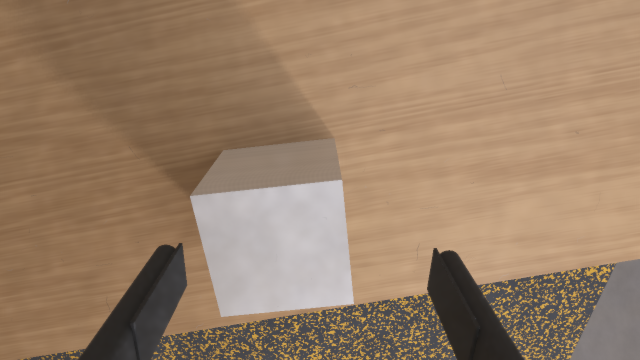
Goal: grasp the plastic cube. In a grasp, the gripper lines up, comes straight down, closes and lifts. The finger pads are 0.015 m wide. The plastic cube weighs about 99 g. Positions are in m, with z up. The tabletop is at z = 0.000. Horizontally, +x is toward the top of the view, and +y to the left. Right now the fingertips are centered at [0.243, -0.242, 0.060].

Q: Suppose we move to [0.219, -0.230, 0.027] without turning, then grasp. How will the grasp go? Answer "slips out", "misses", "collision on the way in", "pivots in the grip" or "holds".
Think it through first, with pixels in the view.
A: Open fingertips: [188, 268] and [371, 272]
Their height above the table: 0.027 m
Way in: clear.
The fingers overlap it by 0.021 m from their tips.
Width at the pads: 0.048 m
Once gripped, the pads press on it head-on.
Weight: about 99 g
Center of mass: [282, 219], 0.021 m horizontally from the middle of where it's gripped
The pads can hold that.
Answer: holds
